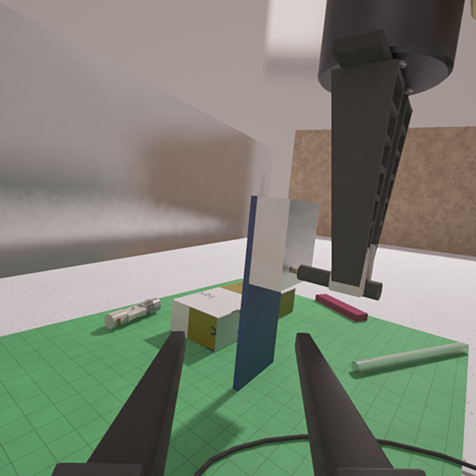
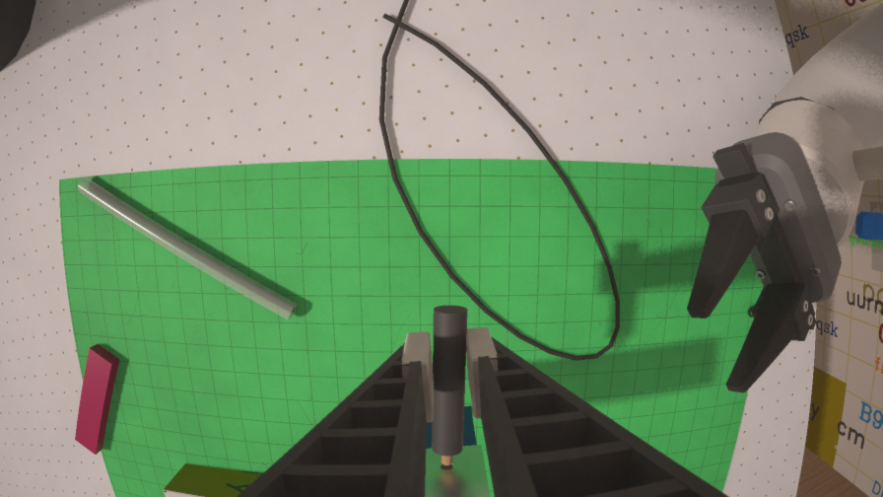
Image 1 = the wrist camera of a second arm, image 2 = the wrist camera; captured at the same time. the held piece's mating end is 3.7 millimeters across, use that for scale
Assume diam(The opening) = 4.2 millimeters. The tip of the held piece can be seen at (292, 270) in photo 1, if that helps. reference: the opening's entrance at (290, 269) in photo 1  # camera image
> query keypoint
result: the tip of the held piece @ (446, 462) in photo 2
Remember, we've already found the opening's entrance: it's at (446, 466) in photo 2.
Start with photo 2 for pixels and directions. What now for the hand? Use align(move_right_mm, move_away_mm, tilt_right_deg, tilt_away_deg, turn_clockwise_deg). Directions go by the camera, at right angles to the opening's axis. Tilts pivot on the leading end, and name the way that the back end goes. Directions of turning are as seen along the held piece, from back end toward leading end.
align(-0.2, -0.1, -5, 0, 0)
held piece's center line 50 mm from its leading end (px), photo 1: (375, 290)
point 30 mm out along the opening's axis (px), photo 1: (337, 280)
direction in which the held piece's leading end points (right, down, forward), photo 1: [-0.77, -0.15, 0.62]
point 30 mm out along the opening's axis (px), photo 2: (439, 384)
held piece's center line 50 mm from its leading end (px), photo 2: (450, 316)
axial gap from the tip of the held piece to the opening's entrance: 1 mm
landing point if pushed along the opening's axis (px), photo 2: (447, 466)
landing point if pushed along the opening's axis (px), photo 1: (290, 269)
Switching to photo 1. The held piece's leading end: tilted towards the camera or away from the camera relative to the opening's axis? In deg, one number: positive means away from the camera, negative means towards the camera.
+5
